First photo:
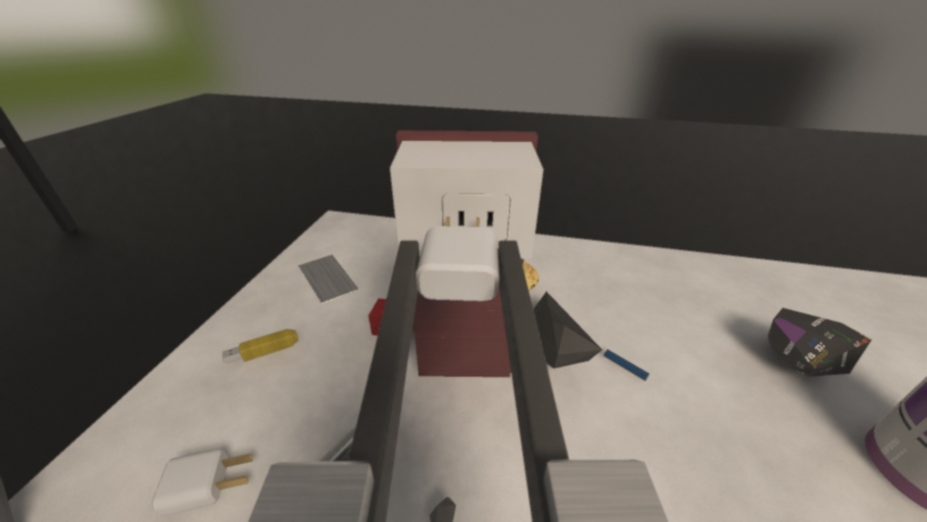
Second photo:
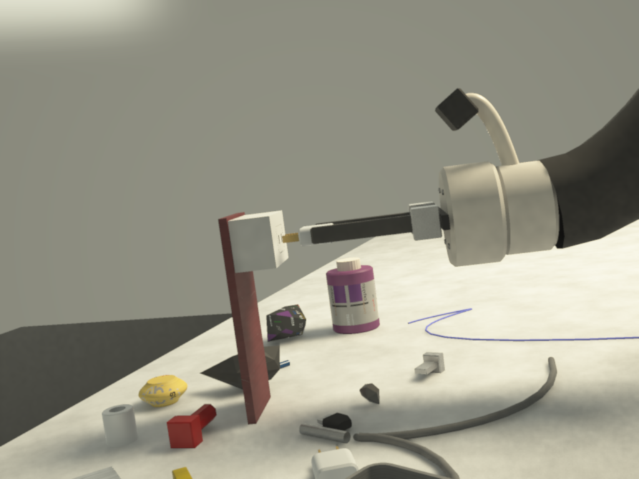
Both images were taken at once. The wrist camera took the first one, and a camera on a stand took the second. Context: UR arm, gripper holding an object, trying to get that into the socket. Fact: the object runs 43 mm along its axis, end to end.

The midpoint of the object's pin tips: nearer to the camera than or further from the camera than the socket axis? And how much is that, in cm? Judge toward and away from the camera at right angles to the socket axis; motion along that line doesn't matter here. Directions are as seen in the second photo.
Nearer, 0.55 cm

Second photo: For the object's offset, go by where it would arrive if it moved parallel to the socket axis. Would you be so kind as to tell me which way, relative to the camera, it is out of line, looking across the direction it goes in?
Toward the camera

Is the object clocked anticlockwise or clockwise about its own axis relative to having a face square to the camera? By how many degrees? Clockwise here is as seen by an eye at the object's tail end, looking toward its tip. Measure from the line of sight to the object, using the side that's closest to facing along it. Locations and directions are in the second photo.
Unclear from this view: somewhere between 2 degrees clockwise and 27 degrees anticlockwise. A closer look or another angle would help.
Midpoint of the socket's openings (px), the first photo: (475, 218)
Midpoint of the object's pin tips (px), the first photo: (463, 222)
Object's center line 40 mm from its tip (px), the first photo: (457, 279)
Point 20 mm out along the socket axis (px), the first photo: (476, 242)
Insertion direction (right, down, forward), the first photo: [0.01, -0.57, 0.82]
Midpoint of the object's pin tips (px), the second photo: (283, 238)
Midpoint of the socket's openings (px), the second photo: (280, 238)
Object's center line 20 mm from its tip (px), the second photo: (306, 236)
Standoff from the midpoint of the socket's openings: 0.41 cm
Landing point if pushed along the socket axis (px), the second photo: (279, 239)
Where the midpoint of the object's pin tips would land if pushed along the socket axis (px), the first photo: (463, 218)

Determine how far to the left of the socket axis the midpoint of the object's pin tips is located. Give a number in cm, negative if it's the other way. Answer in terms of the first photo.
0.55
